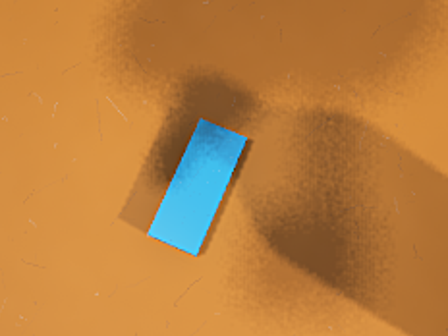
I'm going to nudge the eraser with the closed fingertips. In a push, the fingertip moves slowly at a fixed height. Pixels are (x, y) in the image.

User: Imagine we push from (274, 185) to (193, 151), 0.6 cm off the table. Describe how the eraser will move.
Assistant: It slides, and turns counterclockwise by about 45° (seen from above).
